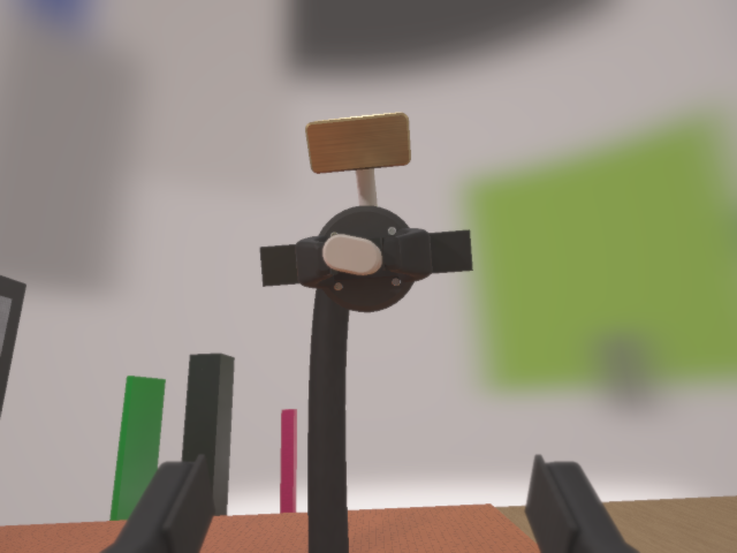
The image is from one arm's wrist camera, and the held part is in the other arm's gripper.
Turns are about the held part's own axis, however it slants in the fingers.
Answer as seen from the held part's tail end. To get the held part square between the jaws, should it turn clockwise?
yes

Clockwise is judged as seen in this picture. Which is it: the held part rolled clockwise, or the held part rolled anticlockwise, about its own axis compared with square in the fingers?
clockwise

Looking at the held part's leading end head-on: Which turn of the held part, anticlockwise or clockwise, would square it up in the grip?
anticlockwise

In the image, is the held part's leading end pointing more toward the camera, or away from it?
toward

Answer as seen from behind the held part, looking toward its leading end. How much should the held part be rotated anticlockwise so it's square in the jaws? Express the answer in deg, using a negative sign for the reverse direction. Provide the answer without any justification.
-16
